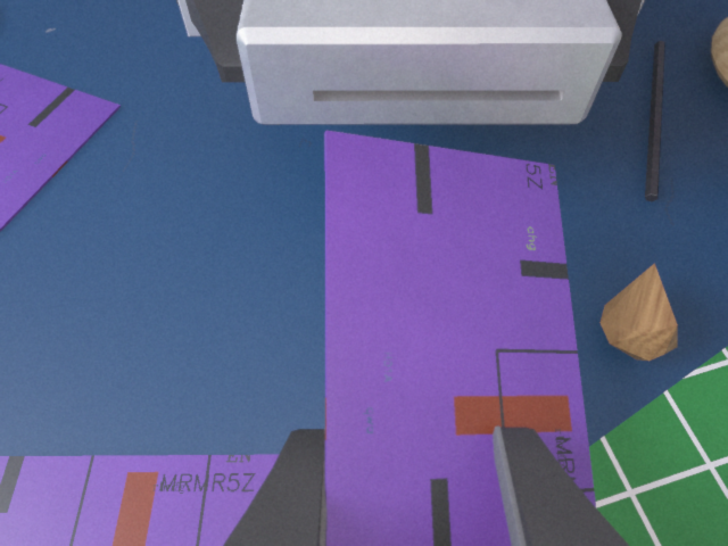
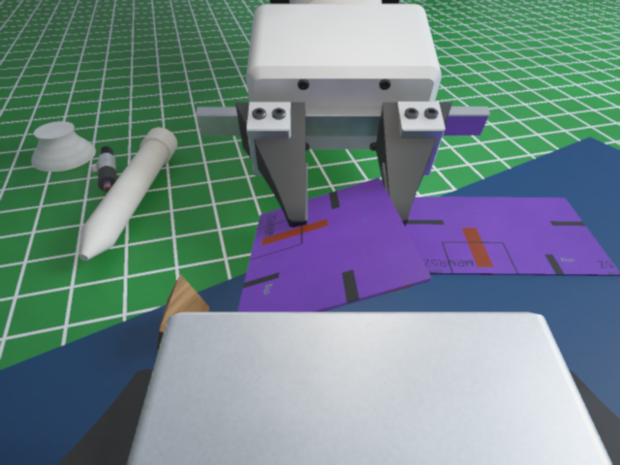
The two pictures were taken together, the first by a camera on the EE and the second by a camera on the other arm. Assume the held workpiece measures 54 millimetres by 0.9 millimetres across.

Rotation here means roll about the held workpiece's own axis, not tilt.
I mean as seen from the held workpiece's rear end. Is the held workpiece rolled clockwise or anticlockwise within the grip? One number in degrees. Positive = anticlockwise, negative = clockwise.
-18
